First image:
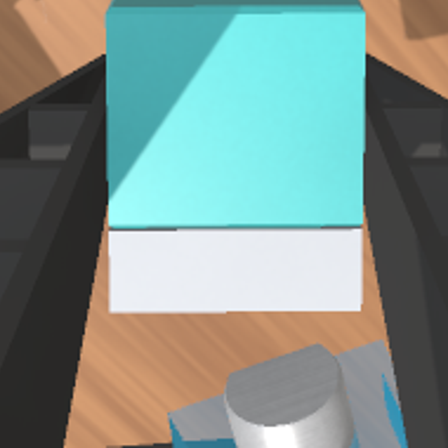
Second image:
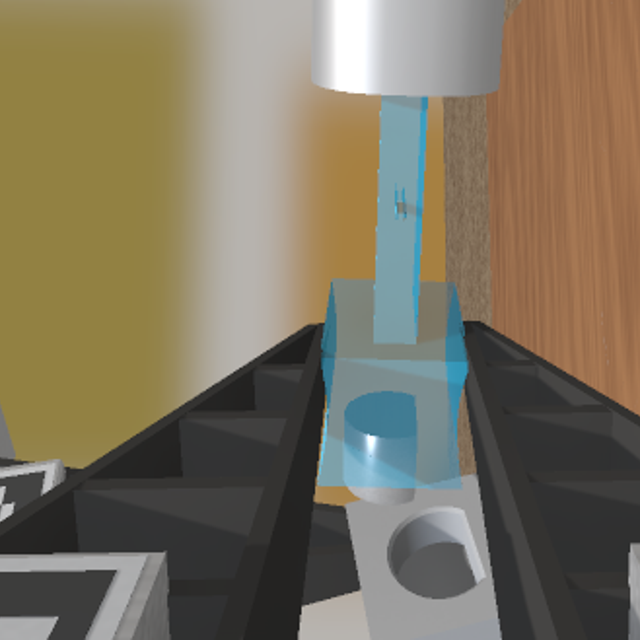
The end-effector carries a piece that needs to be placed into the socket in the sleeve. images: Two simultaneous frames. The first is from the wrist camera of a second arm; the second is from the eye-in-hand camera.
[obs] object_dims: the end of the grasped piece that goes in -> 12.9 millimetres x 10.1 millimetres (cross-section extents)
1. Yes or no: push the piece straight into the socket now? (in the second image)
No. Tilt the piece's tail end 9 degrees left and 14 degrees to the near side, pivoting on its tip. Twist it 10 degrees counterclockwise, as seen from its tail end. Move the piece 0.006 m right and 0.004 m to the near side. Then guide it straight in.
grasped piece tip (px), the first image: (281, 380)
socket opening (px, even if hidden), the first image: (235, 253)
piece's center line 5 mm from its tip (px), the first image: (291, 416)
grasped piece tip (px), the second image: (387, 479)
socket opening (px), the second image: (440, 550)
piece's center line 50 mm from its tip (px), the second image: (401, 138)
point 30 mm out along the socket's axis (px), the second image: (422, 396)
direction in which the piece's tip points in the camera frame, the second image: [-0.04, 0.97, 0.26]
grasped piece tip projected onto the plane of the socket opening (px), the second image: (395, 532)
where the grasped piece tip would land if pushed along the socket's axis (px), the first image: (282, 278)
